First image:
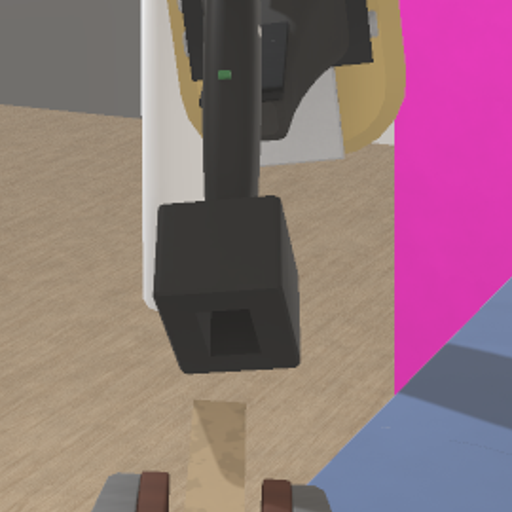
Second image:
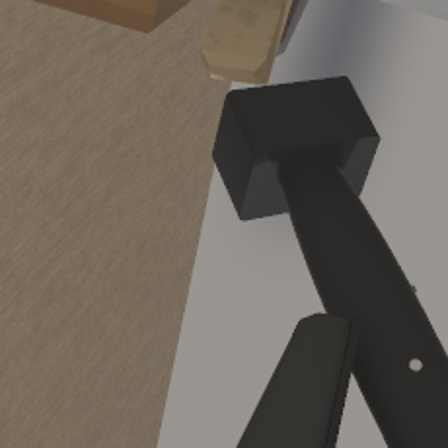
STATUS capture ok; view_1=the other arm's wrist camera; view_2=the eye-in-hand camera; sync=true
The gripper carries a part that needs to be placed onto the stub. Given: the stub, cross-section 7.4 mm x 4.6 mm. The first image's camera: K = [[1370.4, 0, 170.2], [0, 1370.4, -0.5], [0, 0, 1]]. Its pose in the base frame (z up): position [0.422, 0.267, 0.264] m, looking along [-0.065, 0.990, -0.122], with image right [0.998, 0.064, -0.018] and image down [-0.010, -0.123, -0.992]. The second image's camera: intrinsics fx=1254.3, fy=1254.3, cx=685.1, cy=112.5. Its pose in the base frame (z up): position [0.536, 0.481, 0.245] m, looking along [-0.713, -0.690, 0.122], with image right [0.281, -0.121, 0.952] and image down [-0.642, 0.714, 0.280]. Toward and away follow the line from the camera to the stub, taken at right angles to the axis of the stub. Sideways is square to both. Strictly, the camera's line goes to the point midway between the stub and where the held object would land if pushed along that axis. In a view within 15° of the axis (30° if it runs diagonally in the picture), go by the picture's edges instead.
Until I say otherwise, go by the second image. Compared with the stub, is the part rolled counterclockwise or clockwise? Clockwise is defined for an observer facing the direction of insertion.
Clockwise
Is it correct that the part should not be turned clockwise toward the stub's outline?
Yes
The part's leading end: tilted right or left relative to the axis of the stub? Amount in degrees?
31° left
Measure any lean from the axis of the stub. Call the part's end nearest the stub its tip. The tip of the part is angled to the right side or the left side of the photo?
It is angled to the left side.
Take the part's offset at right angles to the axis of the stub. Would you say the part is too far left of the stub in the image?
No
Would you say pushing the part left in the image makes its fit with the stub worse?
No
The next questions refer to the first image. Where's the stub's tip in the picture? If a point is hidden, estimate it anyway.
(218, 431)
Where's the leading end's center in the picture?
(229, 333)
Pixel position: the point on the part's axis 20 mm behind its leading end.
(231, 158)
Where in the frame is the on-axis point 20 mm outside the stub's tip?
(223, 323)
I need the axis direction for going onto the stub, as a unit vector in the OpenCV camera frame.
[-0.06, 0.25, -0.97]
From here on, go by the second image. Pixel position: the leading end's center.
(280, 115)
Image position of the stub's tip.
(232, 74)
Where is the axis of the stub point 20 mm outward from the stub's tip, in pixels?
(187, 209)
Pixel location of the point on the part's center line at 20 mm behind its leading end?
(345, 249)
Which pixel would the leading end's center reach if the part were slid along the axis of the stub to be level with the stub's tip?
(290, 80)
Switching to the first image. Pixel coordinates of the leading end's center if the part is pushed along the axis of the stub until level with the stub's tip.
(227, 364)
